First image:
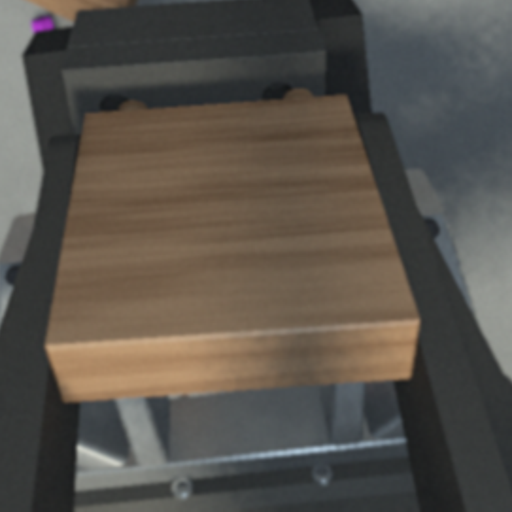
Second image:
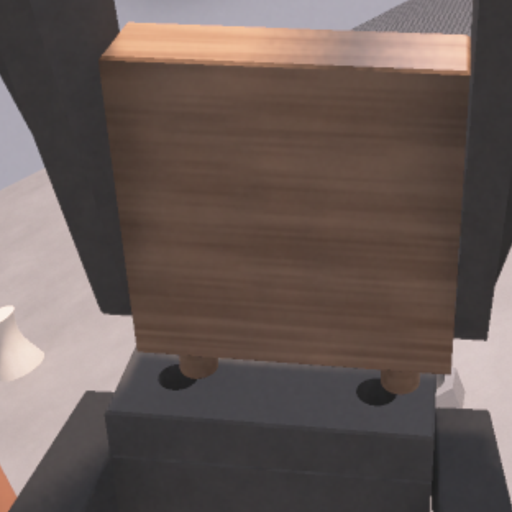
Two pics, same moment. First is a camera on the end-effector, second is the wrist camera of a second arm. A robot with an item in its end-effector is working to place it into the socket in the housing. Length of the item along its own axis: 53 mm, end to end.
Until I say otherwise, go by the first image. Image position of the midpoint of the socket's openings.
(196, 101)
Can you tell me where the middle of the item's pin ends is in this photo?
(215, 105)
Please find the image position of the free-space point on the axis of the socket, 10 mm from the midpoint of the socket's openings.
(198, 134)
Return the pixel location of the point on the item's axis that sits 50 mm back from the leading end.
(233, 345)
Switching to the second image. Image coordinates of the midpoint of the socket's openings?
(276, 384)
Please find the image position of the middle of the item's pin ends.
(298, 376)
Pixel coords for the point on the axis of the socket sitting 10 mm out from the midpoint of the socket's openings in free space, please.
(274, 329)
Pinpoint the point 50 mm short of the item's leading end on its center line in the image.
(288, 65)
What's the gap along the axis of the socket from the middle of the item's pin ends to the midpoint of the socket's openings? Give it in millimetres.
1.7 mm
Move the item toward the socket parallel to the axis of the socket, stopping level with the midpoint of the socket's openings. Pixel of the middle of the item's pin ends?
(299, 385)
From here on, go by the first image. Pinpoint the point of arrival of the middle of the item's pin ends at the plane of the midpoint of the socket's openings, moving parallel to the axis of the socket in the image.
(215, 99)
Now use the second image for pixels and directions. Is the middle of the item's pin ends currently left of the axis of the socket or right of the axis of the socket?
Right
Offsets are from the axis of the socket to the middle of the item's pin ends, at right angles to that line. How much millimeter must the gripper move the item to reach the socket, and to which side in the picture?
3.3 mm to the left
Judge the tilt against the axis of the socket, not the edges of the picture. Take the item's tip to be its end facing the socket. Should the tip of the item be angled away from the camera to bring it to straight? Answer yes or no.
no
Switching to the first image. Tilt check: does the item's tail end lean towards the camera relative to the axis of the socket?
No
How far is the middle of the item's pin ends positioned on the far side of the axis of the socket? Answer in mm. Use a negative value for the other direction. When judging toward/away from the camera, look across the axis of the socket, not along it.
-0.2
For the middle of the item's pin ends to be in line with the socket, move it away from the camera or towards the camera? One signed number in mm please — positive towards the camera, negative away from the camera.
-0.2
